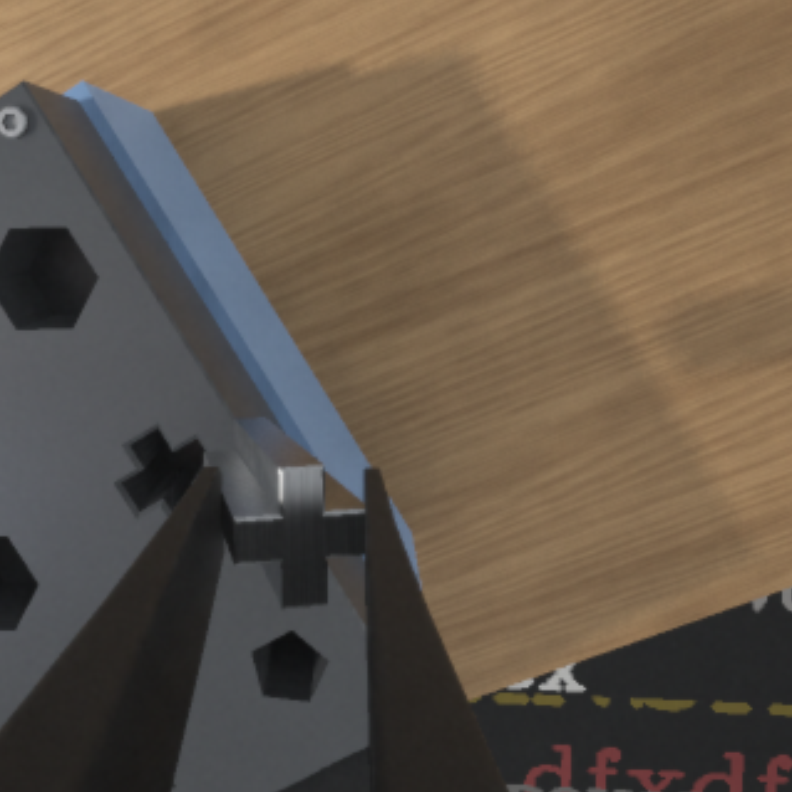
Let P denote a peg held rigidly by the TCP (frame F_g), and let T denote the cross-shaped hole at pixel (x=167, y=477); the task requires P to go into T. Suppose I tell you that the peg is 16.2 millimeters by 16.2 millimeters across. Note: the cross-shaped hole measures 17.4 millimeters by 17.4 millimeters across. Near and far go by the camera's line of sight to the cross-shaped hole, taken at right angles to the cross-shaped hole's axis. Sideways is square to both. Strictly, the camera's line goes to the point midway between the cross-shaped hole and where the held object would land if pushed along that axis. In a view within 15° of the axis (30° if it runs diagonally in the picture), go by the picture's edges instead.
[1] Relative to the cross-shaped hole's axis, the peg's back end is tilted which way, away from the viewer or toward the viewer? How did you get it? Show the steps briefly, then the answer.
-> Tip at [250, 464]
30 mm back along its center line: [279, 503]
If it were straight, that would be at [222, 536]
The difference has a component of 52.0 px toward the viewer
At about 6.95 px/mm, that's 52.0 / 6.95 = 7.5 mm
Its back end leans asin(7.5 / 30) = 14° that way, so its tip points away from the viewer
=> toward
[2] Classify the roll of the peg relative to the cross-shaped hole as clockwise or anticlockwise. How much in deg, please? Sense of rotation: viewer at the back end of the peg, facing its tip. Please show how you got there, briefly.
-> Across its tip, its midline runs from [206, 467] to [293, 461]
Matched to the cross-shaped hole, that would run from [213, 489] to [287, 439]
So it's rolled about 31° clockwise
=> clockwise, 31°
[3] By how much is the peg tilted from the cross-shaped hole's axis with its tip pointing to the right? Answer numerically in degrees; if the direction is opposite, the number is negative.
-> -9
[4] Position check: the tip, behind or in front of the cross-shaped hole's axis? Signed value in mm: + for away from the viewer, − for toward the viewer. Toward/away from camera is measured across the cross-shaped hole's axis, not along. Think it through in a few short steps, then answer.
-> Tip at [250, 464], cross-shaped hole at [167, 477]
Gap along the axis ≈ 8.7 mm
Pushed straight in, it lands at [256, 449]
Its miss has a component of 67.6 px toward the viewer
Scale that way ≈ 5.13 px/mm
Offset = 67.6 / 5.13 = 13.2 mm
=> -13.2
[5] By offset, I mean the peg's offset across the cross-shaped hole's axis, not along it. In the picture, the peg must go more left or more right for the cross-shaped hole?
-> More left
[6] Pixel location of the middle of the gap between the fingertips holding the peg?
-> [293, 505]
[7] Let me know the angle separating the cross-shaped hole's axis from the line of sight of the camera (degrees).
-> 24°
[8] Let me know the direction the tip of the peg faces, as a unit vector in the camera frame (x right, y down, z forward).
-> [-0.18, 0.03, 0.98]
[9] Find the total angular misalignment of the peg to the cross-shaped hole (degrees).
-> 17°
